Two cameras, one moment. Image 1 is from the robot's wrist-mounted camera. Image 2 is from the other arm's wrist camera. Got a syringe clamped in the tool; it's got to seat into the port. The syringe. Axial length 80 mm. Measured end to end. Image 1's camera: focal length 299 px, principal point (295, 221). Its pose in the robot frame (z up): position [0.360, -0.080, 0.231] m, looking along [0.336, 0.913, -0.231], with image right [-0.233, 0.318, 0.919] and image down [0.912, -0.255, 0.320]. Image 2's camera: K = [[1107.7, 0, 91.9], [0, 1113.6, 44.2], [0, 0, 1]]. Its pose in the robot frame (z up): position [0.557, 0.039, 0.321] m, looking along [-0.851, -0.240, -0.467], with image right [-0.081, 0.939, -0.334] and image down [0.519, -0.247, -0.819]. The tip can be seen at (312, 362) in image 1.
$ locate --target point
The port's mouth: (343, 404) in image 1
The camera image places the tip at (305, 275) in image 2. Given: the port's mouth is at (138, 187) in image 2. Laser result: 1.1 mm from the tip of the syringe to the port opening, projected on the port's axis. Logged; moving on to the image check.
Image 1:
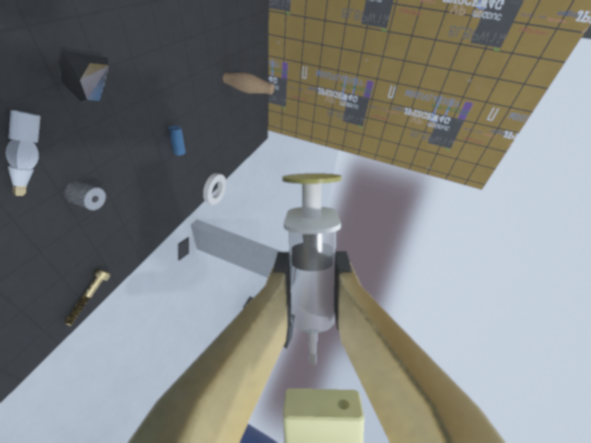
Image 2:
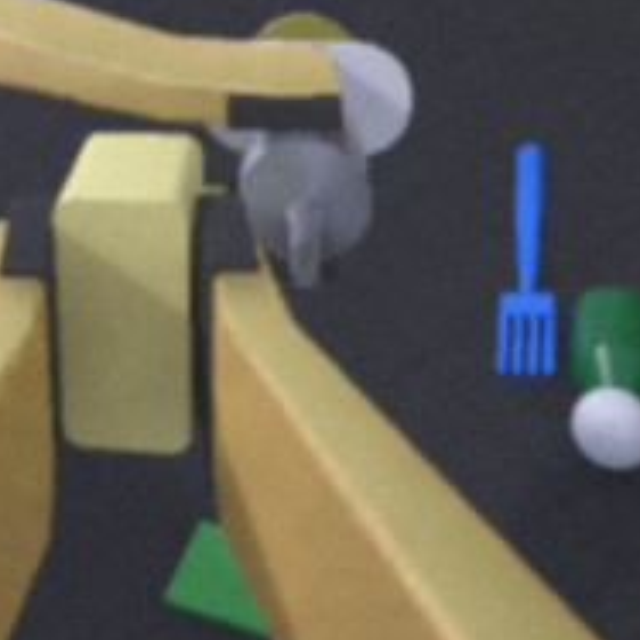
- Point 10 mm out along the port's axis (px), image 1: (343, 381)
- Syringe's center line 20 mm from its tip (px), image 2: (304, 205)
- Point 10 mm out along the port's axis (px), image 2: (148, 155)
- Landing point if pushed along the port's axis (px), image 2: (305, 280)
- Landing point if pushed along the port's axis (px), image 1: (312, 365)
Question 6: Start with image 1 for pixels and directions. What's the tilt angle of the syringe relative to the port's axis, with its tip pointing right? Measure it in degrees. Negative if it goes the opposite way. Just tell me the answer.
0
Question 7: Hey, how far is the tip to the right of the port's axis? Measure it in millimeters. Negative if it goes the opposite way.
-12.1
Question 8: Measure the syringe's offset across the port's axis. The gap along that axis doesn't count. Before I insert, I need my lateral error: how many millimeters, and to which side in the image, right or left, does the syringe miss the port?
12.1 mm, left
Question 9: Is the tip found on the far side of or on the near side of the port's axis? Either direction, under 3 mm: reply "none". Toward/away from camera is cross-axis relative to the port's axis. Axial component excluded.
Far side
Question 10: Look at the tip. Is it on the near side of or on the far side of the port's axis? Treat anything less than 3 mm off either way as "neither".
Far side
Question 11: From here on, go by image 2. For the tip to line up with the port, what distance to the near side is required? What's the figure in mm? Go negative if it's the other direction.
8.6
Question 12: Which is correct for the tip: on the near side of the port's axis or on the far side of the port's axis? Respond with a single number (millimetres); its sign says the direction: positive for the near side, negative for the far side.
-8.6
